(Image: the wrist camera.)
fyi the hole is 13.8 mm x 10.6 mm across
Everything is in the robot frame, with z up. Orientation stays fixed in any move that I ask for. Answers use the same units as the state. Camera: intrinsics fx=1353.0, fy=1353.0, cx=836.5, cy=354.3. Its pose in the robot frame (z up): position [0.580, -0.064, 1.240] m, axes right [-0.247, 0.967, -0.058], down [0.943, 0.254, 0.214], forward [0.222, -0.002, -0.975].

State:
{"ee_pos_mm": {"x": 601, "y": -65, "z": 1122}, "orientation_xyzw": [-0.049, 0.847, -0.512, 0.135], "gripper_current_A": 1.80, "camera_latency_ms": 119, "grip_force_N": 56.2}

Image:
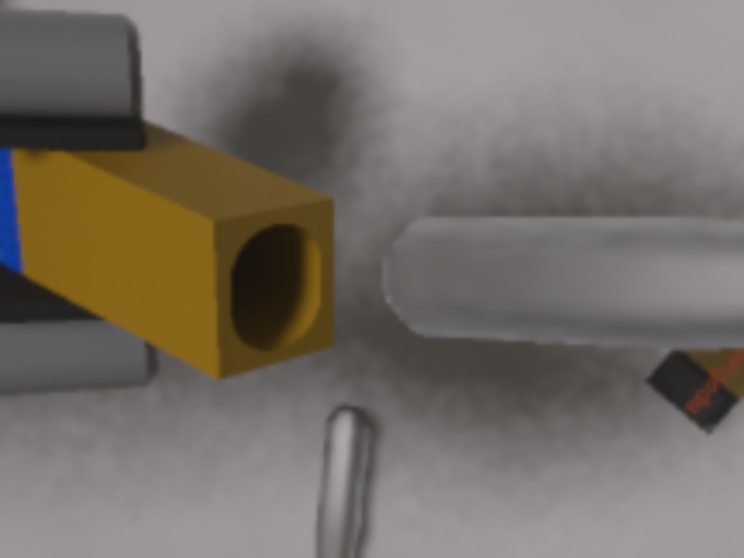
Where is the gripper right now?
{"x": 601, "y": -65, "z": 1122}
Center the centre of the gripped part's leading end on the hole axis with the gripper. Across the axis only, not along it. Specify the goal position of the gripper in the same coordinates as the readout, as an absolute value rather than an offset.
{"x": 603, "y": -71, "z": 1133}
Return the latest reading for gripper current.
1.80 A
